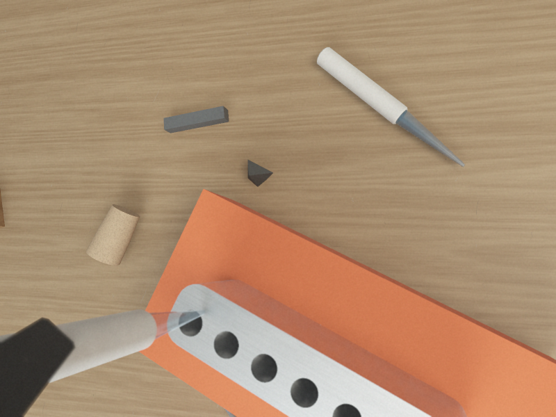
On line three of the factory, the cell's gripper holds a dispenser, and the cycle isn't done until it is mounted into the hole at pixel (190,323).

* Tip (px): x=202, y=312
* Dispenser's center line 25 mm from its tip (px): x=176, y=319
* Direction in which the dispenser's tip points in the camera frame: [0.26, 0.12, 0.96]
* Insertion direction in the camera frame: [0.26, 0.12, 0.96]
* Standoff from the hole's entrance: 1 mm
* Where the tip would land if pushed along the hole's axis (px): x=203, y=312
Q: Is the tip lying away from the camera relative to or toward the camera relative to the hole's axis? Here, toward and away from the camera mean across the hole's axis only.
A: Toward
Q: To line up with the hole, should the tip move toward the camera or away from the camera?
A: Away
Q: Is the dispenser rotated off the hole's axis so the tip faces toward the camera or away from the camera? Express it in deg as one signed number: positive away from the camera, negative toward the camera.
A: 0
